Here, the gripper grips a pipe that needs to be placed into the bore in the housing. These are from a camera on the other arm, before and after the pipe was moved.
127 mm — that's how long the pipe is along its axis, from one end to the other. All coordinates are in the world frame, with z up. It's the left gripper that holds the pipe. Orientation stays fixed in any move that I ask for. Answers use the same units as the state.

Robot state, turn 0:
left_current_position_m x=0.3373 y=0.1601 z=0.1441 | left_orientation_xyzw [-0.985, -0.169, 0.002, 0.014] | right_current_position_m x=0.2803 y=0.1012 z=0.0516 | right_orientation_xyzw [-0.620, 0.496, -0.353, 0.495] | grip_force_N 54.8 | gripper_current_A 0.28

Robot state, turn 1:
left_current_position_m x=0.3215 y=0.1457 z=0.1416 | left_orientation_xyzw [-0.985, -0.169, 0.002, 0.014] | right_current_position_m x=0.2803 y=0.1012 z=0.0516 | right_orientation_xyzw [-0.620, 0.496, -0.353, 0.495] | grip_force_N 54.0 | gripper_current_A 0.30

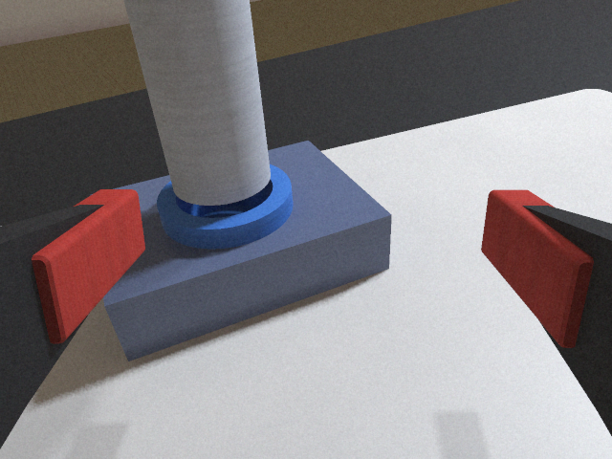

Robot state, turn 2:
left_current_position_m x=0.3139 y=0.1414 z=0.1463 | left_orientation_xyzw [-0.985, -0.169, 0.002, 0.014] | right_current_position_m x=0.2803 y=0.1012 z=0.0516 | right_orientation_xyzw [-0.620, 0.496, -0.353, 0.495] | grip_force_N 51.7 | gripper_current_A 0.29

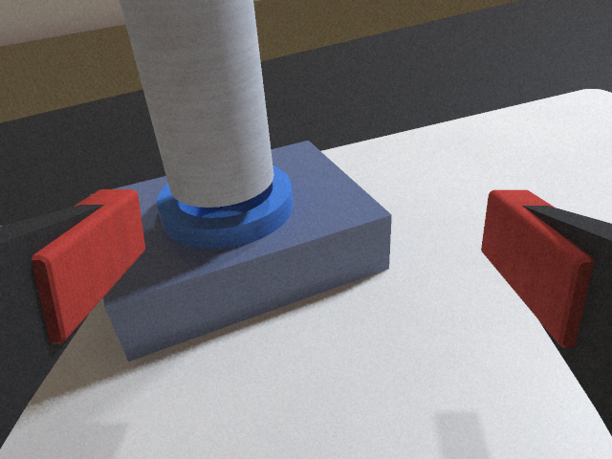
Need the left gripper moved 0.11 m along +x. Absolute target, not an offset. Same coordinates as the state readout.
x=0.4239 y=0.1414 z=0.1463
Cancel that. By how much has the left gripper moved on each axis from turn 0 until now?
x=-0.0234 y=-0.0187 z=0.0022
